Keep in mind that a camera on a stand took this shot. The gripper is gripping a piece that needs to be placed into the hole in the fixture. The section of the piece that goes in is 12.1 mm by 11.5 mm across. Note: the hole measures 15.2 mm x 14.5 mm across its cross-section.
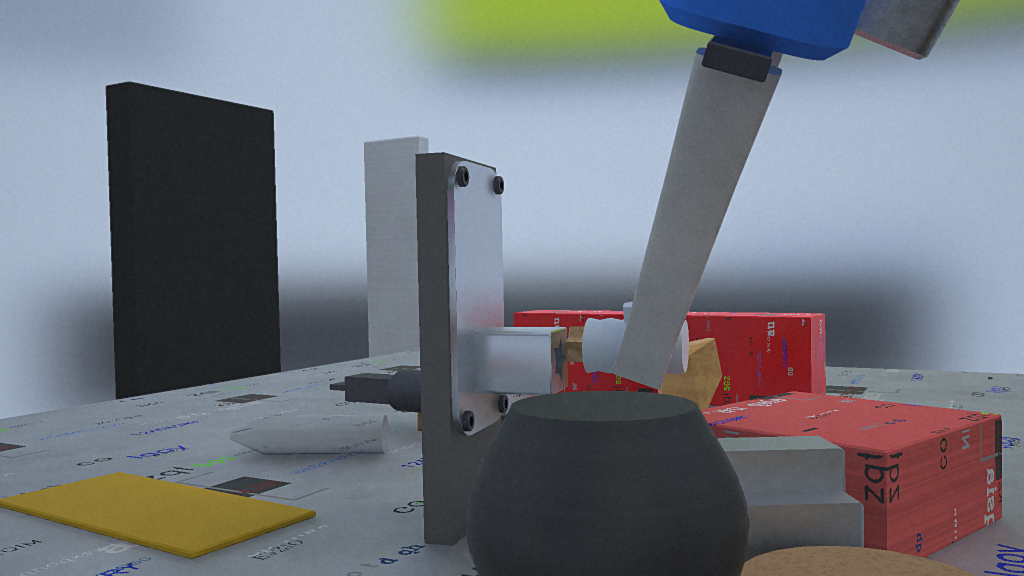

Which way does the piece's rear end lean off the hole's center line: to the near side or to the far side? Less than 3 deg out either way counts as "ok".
ok

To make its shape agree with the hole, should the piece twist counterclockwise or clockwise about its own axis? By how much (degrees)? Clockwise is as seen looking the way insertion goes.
Clockwise, 21 deg

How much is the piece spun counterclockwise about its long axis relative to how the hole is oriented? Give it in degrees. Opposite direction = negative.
+21

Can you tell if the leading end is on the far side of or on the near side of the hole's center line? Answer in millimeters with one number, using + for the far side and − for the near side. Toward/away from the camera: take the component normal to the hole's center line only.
+12.7

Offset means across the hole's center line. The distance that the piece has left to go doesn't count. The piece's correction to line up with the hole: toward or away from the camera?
Toward
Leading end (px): (569, 345)
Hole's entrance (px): (559, 360)
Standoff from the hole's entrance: 0.2 mm
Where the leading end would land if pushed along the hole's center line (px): (569, 345)
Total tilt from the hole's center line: 0 deg
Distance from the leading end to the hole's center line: 13.7 mm
